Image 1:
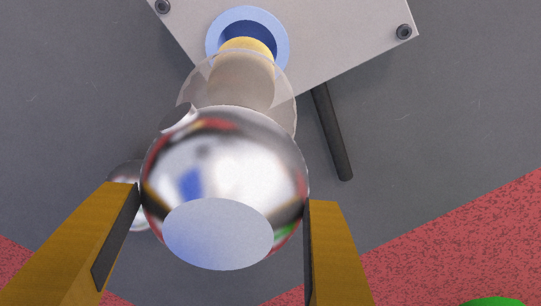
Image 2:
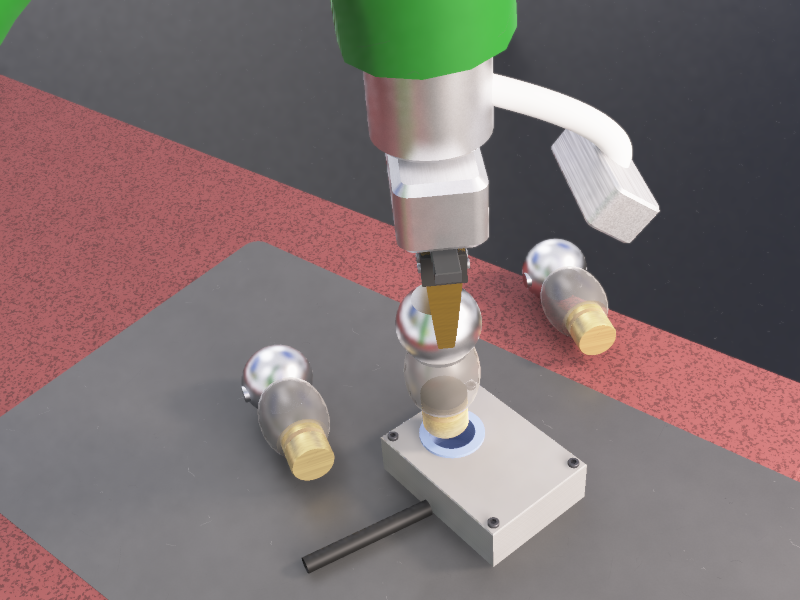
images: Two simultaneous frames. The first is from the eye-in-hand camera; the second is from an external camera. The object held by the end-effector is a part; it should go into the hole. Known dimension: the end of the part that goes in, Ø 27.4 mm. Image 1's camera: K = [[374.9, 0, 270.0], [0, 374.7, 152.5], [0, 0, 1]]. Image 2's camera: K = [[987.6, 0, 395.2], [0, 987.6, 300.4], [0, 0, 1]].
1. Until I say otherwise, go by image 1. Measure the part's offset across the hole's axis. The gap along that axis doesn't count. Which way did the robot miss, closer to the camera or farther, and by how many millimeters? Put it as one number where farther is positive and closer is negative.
+3.3 mm
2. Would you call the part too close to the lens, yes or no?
No
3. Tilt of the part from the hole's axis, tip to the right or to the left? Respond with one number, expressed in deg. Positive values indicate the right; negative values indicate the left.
-2
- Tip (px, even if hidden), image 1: (244, 64)
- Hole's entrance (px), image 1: (247, 50)
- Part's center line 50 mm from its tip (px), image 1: (235, 125)
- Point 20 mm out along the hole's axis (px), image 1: (242, 67)
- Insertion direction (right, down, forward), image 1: [0.05, -0.60, 0.80]
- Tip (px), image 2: (445, 421)
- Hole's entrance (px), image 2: (451, 431)
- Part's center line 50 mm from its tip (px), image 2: (441, 363)
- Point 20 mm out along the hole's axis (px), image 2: (450, 408)
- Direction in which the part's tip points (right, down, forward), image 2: [0.08, 0.75, 0.66]
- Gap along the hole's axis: 0.87 cm
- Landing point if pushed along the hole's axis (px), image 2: (446, 431)
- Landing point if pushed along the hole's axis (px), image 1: (246, 57)
